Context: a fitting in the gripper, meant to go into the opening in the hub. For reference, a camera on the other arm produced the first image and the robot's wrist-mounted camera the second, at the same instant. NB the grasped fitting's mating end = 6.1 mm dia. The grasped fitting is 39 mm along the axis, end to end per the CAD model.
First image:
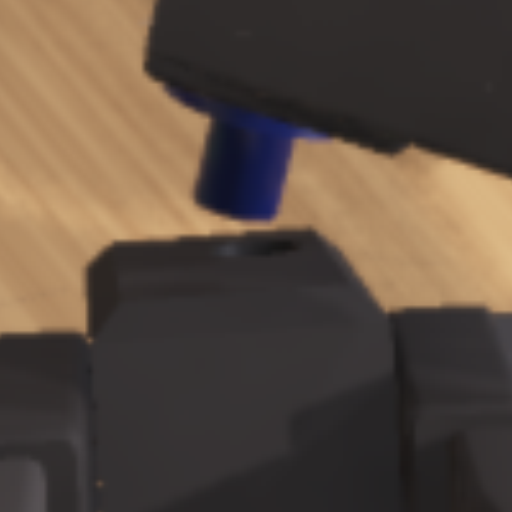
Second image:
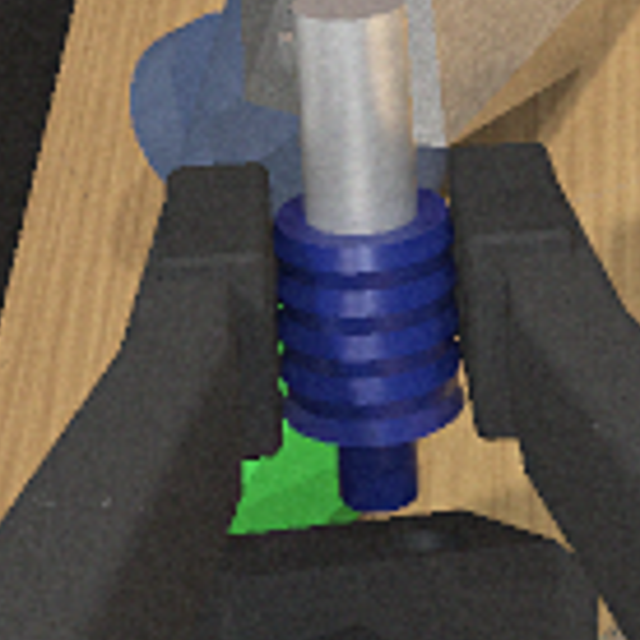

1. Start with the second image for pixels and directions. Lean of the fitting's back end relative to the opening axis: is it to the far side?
No

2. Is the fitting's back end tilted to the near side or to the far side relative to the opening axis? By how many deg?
19.1° to the near side

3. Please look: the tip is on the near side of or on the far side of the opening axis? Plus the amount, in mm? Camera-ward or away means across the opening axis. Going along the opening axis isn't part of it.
0 mm

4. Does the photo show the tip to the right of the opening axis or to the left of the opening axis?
Left

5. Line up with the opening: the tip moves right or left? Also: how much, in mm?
3 mm right
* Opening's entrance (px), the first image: [255, 248]
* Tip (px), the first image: [233, 207]
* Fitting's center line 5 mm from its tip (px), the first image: [250, 139]
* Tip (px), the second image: [379, 494]
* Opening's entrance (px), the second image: [426, 540]
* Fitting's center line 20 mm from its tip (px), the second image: [363, 247]
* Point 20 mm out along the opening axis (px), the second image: [421, 271]
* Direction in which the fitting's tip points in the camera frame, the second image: [0.06, 0.97, 0.22]
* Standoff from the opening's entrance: 3 mm
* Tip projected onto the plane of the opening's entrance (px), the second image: [380, 541]
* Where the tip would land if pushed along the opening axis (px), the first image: [237, 257]

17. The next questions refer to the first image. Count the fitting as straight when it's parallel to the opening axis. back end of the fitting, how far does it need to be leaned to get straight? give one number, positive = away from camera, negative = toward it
+9.6°

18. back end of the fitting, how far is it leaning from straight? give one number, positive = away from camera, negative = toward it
-9.6°
